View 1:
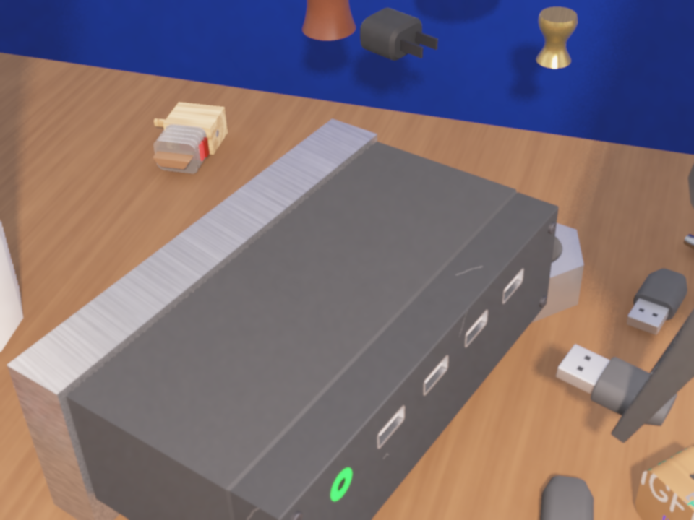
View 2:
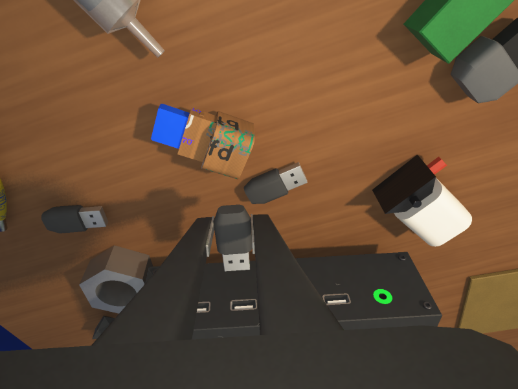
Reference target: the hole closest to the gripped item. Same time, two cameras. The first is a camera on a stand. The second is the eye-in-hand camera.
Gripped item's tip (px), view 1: (565, 360)
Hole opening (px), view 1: (476, 328)
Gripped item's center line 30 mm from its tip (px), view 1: (659, 405)
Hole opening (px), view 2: (243, 304)
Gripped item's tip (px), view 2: (237, 267)
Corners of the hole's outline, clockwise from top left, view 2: (231, 301), (255, 299), (255, 308), (231, 309)
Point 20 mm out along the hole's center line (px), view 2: (241, 279)
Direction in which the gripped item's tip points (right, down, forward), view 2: [0.05, 0.85, 0.52]
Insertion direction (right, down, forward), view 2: [0.04, 0.80, 0.59]
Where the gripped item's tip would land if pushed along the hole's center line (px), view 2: (241, 306)
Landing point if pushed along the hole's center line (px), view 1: (478, 323)

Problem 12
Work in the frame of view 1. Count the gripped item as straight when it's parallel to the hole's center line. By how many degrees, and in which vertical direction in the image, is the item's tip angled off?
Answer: 3° up

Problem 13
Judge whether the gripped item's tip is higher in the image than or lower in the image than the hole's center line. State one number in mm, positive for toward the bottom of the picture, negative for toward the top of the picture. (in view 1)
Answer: -2

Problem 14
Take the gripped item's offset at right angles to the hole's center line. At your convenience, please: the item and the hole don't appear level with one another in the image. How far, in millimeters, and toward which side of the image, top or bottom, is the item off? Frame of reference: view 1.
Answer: Toward the top, 2 mm

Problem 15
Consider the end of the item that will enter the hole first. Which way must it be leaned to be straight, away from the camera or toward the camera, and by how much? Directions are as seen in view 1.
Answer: Away from the camera, 4°

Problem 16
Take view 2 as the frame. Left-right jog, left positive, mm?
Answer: -1 mm

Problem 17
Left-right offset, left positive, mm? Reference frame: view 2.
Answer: 1 mm
